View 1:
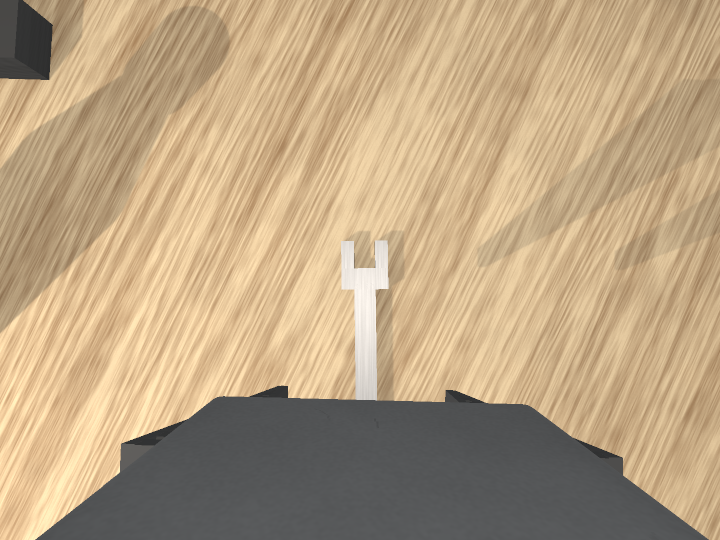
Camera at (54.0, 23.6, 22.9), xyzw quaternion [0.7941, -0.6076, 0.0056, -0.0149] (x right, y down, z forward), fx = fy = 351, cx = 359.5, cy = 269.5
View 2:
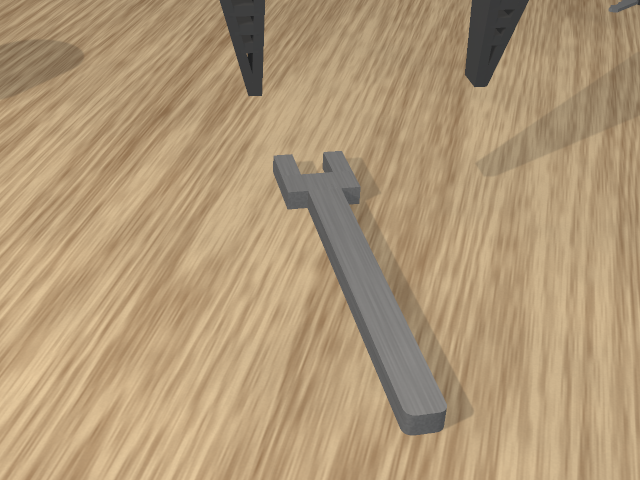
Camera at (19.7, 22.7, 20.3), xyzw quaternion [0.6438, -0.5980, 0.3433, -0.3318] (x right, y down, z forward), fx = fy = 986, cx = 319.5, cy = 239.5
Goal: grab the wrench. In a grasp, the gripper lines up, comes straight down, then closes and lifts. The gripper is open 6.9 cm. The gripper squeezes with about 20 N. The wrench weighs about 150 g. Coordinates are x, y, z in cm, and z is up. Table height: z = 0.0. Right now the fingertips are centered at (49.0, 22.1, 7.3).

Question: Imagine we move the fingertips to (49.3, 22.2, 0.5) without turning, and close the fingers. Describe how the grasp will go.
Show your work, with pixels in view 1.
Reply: Open fingertips: (310, 356) and (419, 359)
Their height above the table: 0.5 cm
Way in: clear.
The fingers overlap it by 0.3 cm from their tips.
Width at the pads: 1.3 cm
Once gripped, the pads press on it head-on.
Weight: about 150 g
Center of mass: (365, 355), 0.1 cm horizontally from the middle of where it's gripped
The pads can hold that.
Answer: It's held firmly, and lifts cleanly.

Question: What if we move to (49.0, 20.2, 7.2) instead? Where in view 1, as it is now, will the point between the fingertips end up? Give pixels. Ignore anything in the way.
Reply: (407, 409)
